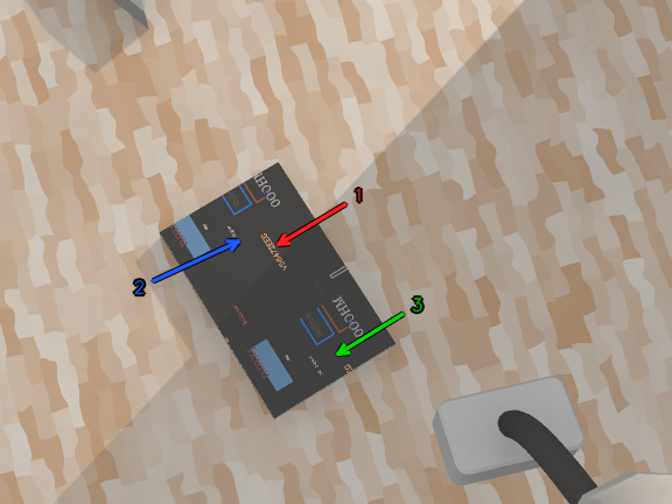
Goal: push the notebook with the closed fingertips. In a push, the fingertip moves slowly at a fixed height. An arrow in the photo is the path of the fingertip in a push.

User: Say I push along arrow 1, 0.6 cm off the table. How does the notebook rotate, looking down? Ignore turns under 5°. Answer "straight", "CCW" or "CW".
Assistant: CCW

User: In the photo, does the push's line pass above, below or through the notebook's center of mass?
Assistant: Above it

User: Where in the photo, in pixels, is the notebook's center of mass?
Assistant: (276, 289)

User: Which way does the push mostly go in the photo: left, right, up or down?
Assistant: left

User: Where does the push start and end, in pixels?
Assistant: From (345, 204) to (278, 244)
